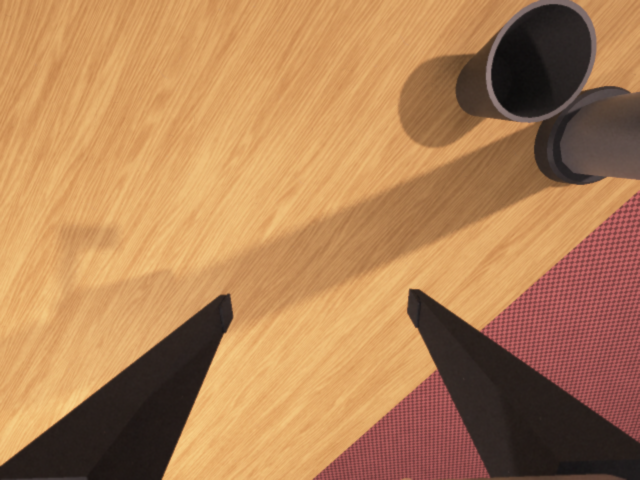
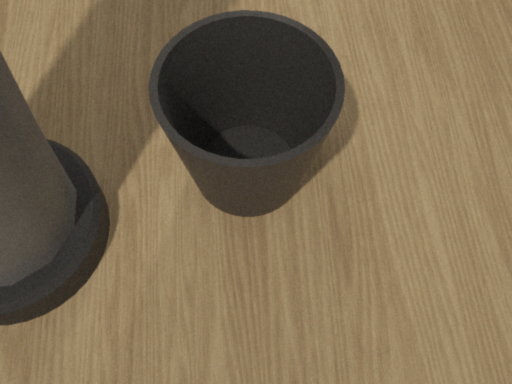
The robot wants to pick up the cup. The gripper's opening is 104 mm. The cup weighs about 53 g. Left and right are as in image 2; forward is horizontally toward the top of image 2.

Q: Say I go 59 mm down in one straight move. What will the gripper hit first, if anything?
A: Nothing
